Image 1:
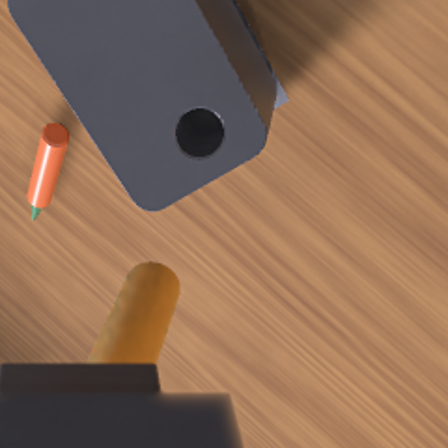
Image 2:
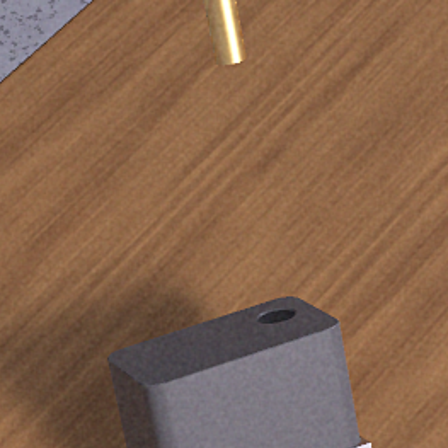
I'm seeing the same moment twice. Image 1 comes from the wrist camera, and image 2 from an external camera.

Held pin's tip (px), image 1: [152, 287]
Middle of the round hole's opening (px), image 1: [199, 133]
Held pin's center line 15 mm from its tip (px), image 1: [134, 333]
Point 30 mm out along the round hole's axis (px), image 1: [180, 176]
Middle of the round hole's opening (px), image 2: [276, 315]
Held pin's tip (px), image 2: [231, 60]
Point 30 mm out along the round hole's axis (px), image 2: [259, 225]
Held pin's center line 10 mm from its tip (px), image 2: [224, 28]
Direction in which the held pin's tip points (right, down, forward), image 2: [0.21, 0.91, 0.35]
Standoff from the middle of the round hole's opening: 81.3 mm
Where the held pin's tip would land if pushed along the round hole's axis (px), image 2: [278, 311]
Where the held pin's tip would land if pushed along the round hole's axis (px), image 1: [213, 134]
